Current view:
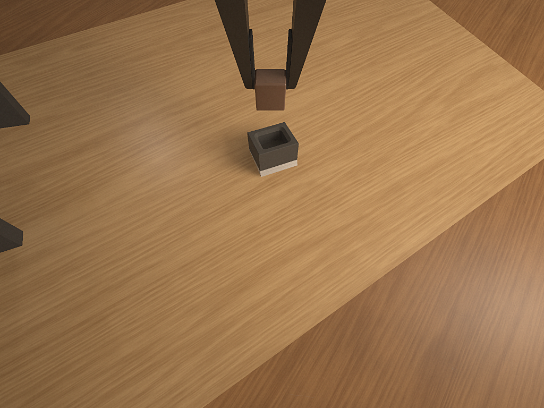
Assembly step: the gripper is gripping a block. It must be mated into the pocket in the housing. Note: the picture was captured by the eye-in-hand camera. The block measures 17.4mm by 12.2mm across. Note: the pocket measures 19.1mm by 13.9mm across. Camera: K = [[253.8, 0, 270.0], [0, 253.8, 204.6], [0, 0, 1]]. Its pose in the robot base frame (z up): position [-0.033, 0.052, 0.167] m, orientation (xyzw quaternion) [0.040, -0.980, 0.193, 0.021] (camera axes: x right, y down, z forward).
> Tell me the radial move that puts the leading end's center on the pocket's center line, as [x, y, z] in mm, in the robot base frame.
[-1.1, 1.3, 0.3]
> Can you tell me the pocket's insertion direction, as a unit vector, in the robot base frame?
[-0.09, 0.18, -0.98]
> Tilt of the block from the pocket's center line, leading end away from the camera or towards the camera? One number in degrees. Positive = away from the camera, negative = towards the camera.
10
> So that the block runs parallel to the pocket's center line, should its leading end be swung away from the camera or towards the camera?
towards
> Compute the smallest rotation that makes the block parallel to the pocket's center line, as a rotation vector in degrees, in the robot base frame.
[10, 2, -1]
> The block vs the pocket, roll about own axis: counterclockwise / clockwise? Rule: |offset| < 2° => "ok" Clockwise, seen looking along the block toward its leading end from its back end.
clockwise
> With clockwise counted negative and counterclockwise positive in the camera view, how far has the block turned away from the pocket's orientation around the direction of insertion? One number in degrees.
-22°
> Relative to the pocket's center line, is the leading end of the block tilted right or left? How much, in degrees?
1° left
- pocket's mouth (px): (272, 137)
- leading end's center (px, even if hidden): (270, 104)
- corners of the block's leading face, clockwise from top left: (258, 97), (282, 97), (283, 110), (257, 110)
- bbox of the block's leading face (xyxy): [257, 97, 283, 110]
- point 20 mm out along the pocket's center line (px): (272, 113)
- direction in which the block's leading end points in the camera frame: [0.00, 0.38, 0.92]
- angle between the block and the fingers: 0°
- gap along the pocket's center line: 26.0 mm
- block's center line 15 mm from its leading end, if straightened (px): (270, 81)
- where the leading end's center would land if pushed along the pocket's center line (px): (271, 136)
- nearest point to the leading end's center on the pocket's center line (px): (272, 105)
